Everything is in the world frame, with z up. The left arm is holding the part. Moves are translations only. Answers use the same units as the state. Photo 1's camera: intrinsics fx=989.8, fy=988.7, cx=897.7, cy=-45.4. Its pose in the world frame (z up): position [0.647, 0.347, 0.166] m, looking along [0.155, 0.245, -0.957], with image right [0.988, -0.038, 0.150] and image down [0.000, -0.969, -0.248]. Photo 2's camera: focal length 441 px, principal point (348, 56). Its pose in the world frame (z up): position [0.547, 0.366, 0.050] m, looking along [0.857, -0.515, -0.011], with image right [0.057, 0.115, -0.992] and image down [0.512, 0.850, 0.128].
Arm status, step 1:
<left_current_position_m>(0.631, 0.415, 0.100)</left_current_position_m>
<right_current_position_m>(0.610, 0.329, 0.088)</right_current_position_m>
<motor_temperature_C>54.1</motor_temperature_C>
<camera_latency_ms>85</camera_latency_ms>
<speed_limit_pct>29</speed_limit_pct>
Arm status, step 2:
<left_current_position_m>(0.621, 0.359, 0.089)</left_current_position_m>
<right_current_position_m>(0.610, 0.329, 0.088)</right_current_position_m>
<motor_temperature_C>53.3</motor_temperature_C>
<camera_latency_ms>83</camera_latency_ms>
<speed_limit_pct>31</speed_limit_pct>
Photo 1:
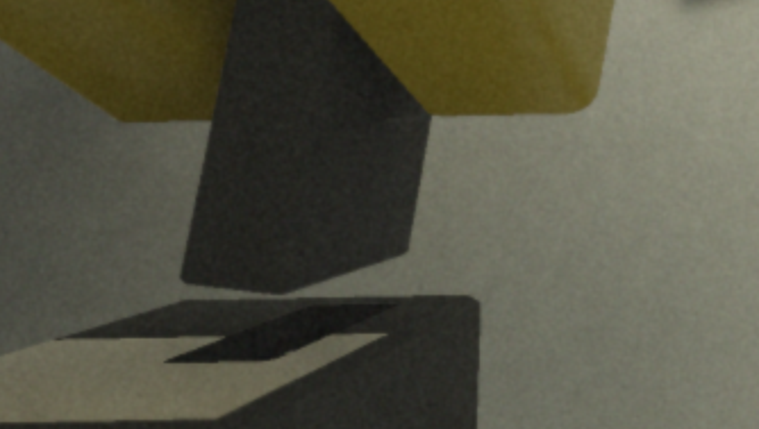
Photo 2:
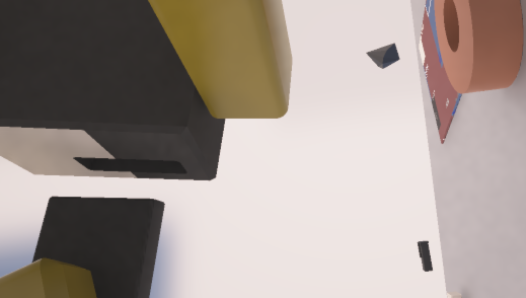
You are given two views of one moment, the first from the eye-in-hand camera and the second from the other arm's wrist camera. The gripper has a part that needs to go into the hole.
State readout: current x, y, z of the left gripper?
(0.621, 0.359, 0.089)
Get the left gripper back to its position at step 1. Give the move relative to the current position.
(0.010, 0.056, 0.011)
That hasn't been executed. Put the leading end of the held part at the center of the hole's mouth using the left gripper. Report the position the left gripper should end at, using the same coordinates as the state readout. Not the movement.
(0.619, 0.355, 0.085)
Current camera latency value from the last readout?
83 ms
